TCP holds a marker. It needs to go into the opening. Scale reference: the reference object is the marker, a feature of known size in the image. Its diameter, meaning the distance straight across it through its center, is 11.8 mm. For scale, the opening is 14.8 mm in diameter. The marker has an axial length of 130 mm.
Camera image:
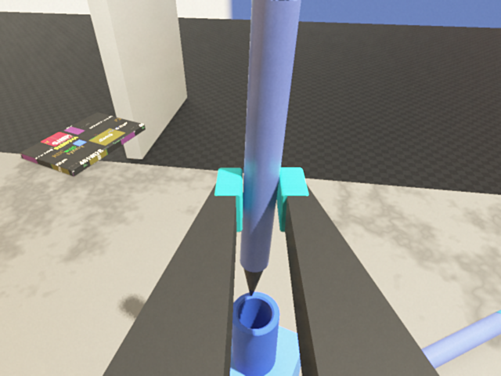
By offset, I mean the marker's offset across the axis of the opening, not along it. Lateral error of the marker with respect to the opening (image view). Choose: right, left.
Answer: Left
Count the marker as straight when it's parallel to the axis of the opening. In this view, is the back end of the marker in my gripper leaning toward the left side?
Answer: No
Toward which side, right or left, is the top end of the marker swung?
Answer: right
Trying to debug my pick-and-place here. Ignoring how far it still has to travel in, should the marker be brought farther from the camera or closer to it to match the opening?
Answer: Closer
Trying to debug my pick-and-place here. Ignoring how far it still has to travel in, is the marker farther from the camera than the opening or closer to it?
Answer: Farther
